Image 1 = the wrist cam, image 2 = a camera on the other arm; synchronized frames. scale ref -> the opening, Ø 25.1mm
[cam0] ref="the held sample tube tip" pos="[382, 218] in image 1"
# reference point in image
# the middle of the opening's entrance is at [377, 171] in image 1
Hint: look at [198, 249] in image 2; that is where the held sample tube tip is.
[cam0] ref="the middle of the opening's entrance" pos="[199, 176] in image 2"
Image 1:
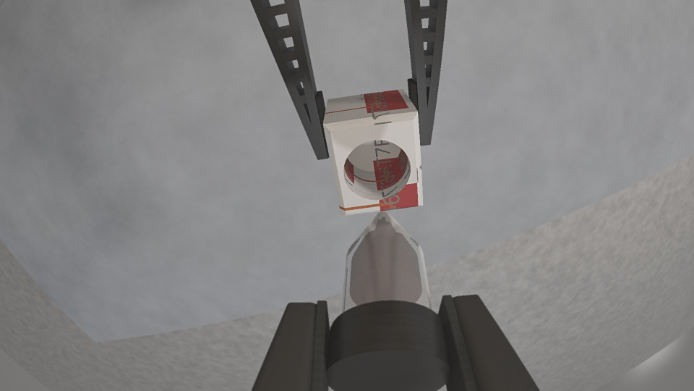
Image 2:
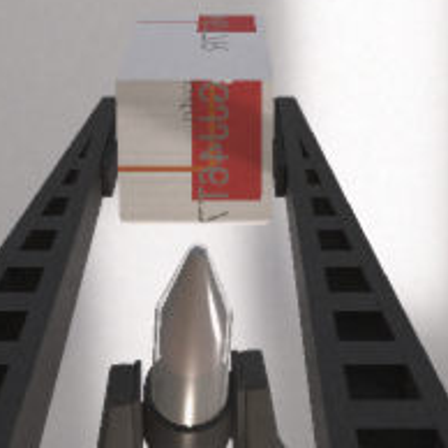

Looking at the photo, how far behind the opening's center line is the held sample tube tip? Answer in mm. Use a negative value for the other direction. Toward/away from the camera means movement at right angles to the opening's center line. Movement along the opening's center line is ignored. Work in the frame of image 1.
4.2
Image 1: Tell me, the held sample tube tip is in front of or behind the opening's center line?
Behind
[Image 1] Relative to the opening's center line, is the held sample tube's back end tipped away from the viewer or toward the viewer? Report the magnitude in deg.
Away, 1 degree
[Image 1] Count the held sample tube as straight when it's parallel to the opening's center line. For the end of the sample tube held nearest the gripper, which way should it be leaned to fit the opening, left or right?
right
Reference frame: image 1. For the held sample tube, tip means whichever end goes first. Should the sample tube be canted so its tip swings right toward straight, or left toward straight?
Left
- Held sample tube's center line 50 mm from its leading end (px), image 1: [387, 361]
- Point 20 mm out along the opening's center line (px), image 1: [382, 200]
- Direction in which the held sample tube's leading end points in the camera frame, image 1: [0.06, -0.55, 0.83]
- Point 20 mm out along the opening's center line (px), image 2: [199, 247]
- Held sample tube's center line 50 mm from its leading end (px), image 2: [188, 408]
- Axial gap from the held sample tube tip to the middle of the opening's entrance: 23.9 mm
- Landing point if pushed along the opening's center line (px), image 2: [197, 166]
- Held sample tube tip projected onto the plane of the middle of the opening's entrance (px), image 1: [376, 181]
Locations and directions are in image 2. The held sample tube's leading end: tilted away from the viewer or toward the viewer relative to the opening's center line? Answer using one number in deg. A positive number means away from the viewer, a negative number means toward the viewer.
-1
